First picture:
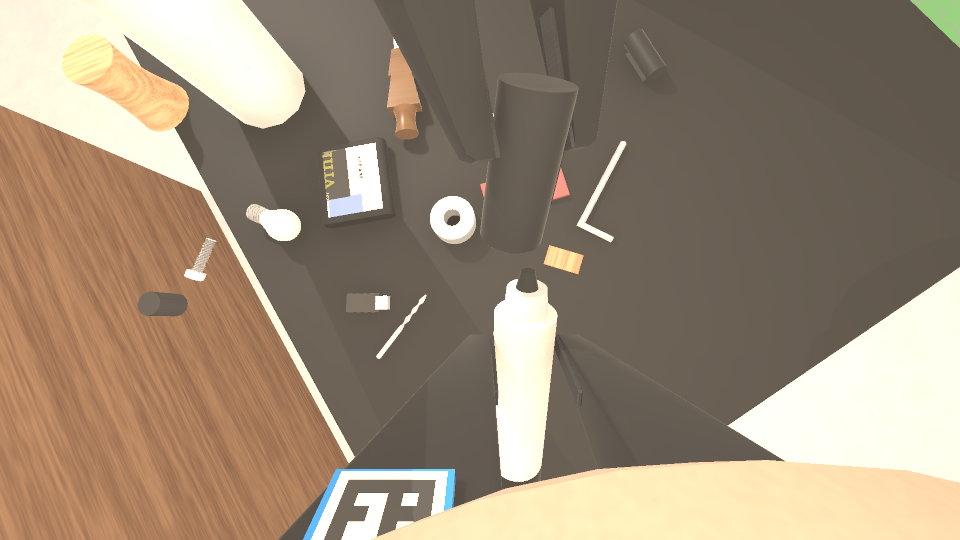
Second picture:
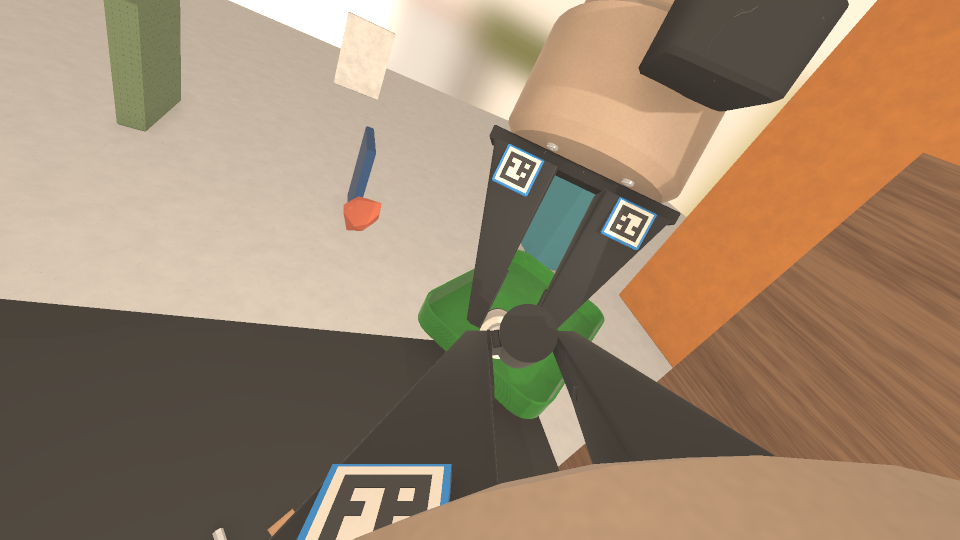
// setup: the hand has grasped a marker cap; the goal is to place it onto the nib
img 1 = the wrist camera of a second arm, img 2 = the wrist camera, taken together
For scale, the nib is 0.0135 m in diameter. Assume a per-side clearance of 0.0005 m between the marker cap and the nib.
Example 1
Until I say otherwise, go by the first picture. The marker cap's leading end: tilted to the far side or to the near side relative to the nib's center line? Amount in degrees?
13° to the far side

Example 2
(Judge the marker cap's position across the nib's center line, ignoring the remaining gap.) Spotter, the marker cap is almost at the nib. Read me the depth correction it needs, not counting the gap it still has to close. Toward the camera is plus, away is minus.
-3.8 mm

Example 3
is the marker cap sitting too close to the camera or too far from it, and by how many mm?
too close to the camera, 3.8 mm

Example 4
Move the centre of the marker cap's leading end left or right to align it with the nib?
right

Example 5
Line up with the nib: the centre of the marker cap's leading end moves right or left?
right

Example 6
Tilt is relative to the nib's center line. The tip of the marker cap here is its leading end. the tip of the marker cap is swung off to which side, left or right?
left

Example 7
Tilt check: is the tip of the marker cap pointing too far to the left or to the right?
left

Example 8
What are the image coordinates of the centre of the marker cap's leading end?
(510, 235)

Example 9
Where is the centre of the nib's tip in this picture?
(528, 270)

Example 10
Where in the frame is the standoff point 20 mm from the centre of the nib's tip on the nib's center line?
(532, 203)

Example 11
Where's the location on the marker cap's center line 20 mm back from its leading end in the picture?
(523, 164)

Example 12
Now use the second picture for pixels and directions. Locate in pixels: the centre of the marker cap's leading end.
(517, 346)

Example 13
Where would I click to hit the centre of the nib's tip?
(500, 342)

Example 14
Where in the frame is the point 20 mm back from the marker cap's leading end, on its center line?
(522, 339)

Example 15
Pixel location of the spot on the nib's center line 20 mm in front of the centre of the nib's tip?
(501, 350)

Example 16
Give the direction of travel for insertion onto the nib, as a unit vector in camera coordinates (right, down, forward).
[0.04, 0.06, 1.00]

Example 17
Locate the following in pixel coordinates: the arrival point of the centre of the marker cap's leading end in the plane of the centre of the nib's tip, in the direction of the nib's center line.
(515, 341)

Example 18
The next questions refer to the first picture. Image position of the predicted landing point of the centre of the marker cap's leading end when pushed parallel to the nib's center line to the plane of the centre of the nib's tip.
(509, 275)

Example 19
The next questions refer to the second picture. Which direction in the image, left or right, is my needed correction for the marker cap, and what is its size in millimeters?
Left, 6.5 mm

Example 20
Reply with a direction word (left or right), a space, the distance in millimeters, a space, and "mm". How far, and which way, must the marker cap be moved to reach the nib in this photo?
left 6.5 mm
